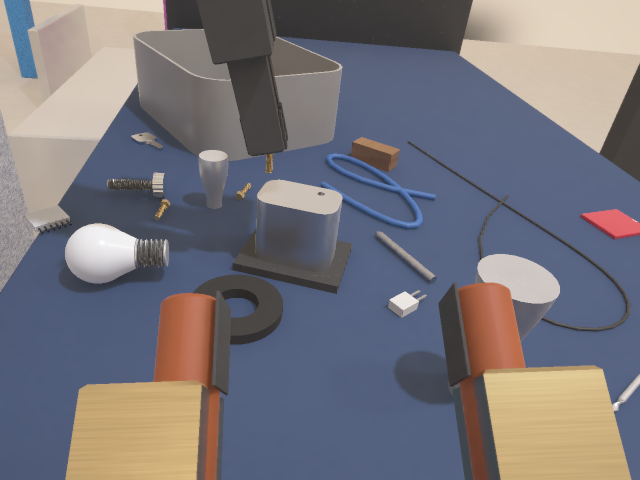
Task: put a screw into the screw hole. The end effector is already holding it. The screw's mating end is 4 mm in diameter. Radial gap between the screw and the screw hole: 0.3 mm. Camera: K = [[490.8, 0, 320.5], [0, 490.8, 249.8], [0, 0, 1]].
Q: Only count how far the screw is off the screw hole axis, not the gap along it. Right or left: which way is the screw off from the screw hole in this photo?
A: It's off to the left.
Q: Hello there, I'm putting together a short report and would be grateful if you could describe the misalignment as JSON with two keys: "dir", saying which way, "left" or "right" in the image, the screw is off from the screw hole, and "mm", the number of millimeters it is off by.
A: {"dir": "left", "mm": 32}
